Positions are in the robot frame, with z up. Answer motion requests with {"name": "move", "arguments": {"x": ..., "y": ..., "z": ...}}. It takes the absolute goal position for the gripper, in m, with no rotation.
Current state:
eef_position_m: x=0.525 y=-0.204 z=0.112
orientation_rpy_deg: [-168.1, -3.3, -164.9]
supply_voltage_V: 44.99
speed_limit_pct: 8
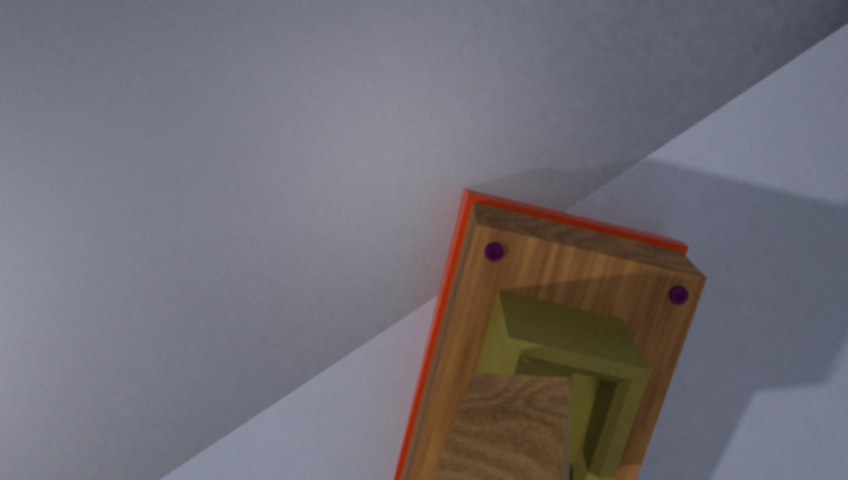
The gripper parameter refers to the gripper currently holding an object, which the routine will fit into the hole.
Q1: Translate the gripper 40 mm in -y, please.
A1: {"name": "move", "arguments": {"x": 0.525, "y": -0.244, "z": 0.112}}
